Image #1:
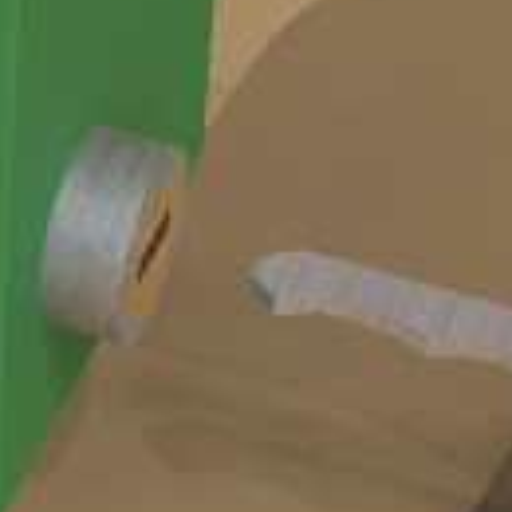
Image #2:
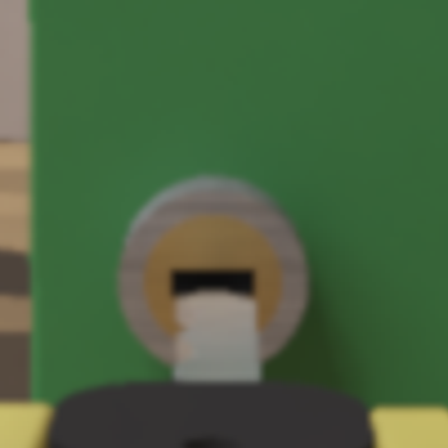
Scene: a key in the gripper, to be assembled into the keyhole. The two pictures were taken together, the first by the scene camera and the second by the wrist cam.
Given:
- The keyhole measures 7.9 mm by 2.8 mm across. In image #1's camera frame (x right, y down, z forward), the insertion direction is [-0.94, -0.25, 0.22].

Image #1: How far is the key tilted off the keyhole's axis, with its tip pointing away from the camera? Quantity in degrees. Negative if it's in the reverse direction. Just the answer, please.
0

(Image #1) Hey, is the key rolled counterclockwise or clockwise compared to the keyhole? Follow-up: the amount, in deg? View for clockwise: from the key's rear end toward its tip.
0°
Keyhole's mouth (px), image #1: [153, 246]
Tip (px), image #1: [253, 274]
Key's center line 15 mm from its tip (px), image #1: [417, 319]
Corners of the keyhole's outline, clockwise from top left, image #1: [169, 206], [167, 230], [137, 285], [138, 261]
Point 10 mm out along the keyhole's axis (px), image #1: [261, 275]
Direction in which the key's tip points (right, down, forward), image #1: [-0.94, -0.25, 0.22]
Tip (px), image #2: [213, 304]
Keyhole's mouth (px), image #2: [213, 283]
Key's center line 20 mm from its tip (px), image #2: [212, 356]
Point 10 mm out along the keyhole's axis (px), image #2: [212, 305]
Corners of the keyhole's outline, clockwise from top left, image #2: [171, 267], [255, 268], [254, 298], [171, 297]
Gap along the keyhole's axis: 0.009 m
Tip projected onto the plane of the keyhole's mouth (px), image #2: [213, 284]
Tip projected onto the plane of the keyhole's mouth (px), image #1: [153, 246]

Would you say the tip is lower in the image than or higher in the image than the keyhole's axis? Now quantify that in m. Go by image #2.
0.000 m
